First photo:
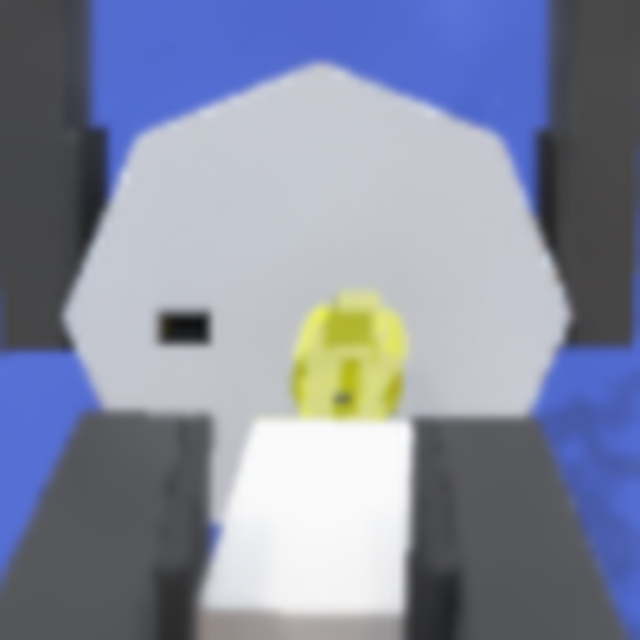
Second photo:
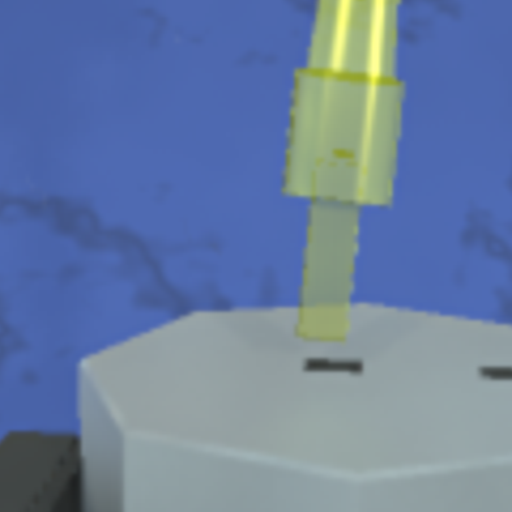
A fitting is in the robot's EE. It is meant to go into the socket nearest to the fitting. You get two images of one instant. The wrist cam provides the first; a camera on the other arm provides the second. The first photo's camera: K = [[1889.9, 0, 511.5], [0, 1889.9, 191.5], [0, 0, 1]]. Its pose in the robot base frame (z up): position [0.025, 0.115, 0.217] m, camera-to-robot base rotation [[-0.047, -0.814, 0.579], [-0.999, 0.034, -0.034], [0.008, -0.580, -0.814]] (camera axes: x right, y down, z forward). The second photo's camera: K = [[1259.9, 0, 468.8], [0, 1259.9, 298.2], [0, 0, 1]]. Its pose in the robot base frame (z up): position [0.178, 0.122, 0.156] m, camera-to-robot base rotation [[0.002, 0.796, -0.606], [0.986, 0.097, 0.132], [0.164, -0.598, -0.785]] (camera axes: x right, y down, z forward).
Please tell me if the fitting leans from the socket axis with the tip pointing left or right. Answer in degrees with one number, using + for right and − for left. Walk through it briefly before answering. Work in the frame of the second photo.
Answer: Tip at [321, 338]
20 mm back along its center line: [347, 97]
If it were straight, that would be at [331, 95]
The difference has a component of 16.7 px right
At about 12.5 px/mm, that's 16.7 / 12.5 = 1.3 mm
Its tail end leans asin(1.3 / 20) = 4° that way, so its tip points left
Final answer: -4
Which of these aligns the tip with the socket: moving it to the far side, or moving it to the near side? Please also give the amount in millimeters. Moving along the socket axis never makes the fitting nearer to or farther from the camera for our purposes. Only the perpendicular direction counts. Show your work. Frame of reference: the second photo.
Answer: Tip at [321, 338], socket at [333, 365]
Gap along the axis ≈ 3.1 mm
Pushed straight in, it lands at [319, 374]
Its miss has a component of 9.2 px to the near side
Scale that way ≈ 3.54 px/mm
Offset = 9.2 / 3.54 = 2.6 mm
Final answer: far side, 2.6 mm
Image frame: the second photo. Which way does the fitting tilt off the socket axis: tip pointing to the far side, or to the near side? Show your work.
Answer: If it were straight, the fitting would be seen about 74° from end-on
It's seen about 85° from end-on
Its tail end leans 85 - 74 = 11° to the far side, so its tip points to the near side
Final answer: near side
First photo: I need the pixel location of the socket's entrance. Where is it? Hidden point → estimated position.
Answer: [348, 327]
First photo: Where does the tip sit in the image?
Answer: [360, 302]
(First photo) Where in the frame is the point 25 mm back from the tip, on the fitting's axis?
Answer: [344, 398]
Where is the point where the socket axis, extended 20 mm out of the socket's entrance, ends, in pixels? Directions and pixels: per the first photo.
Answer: [350, 358]
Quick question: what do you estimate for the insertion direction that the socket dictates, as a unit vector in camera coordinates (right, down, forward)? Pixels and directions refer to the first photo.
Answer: [-0.09, -0.06, 0.99]
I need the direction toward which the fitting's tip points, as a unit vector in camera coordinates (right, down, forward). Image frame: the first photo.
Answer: [-0.03, -0.24, 0.97]
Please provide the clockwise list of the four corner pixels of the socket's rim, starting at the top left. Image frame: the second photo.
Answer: [307, 359], [360, 361], [359, 372], [305, 369]
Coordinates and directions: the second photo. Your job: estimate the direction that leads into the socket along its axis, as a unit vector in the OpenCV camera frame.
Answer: [-0.07, 0.97, 0.24]
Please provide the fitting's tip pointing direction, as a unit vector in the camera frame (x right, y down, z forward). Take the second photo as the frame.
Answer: [-0.12, 0.99, 0.05]
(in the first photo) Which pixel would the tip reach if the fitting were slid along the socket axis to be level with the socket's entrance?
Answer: [359, 299]
